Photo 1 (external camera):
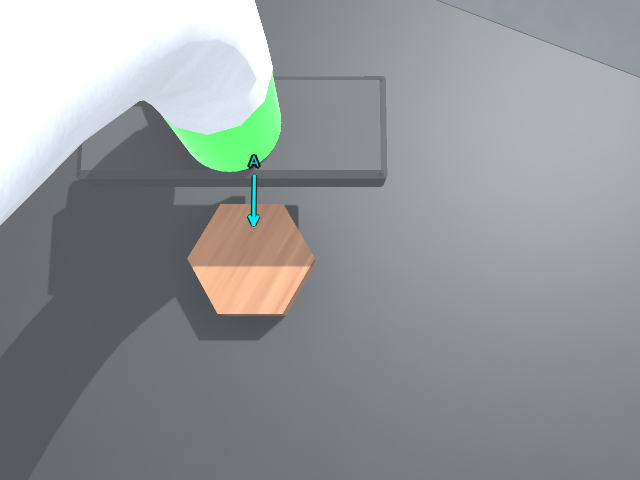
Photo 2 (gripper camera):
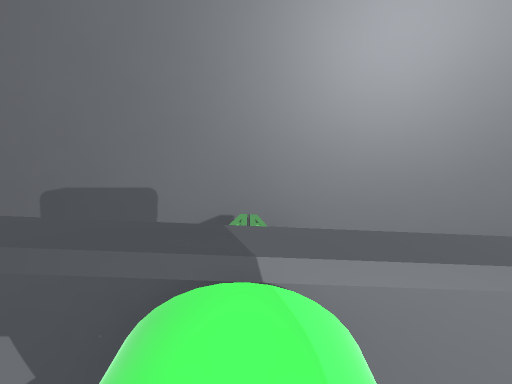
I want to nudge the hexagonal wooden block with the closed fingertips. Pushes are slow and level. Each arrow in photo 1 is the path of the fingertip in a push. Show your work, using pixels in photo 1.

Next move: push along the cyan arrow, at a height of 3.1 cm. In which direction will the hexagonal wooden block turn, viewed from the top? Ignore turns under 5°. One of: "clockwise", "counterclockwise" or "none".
Center of mass: (254, 262)
Path: (254, 175) to (253, 224)
The line of the push goes through the center of mass.
That leaves almost no lever to turn it.
Answer: none
